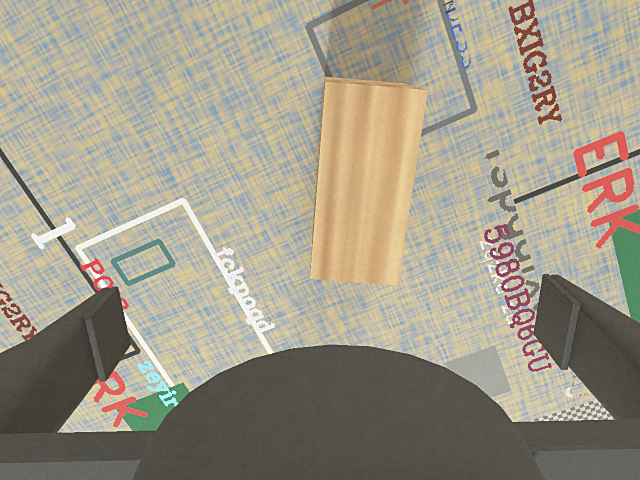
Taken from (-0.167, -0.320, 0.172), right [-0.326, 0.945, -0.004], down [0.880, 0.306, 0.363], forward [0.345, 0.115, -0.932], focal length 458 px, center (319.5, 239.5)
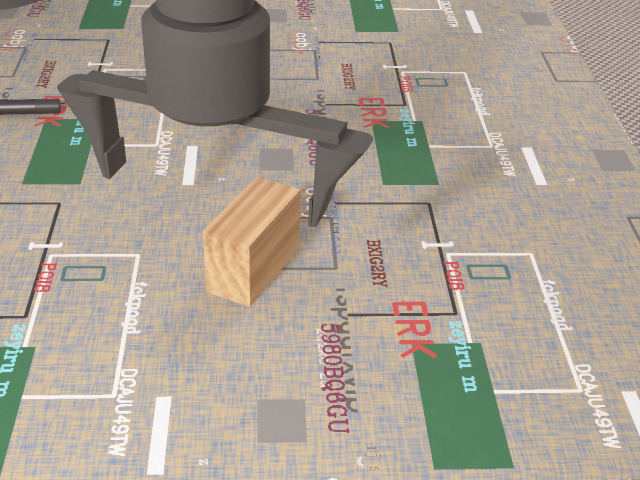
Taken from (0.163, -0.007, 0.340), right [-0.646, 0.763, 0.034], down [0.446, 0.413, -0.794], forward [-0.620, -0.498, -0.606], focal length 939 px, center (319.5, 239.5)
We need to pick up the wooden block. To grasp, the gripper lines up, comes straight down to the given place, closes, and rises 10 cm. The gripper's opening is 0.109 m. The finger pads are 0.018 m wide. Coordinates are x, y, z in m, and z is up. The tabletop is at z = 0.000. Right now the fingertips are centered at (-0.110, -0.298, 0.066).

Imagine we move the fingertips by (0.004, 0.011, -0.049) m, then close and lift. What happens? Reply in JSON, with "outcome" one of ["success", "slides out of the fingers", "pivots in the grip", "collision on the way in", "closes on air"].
{"outcome": "success"}

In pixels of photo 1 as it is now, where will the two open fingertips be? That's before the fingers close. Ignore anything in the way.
(205, 265) and (499, 256)

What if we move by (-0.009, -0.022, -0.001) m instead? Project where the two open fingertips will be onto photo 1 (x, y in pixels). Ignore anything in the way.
(47, 262) and (475, 249)

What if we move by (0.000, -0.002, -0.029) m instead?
(153, 267) and (490, 257)

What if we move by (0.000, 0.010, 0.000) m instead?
(160, 326) and (569, 314)

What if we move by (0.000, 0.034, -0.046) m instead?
(267, 278) and (565, 269)

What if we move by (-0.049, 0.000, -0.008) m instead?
(173, 136) and (622, 120)

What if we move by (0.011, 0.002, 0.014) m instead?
(105, 382) and (549, 371)
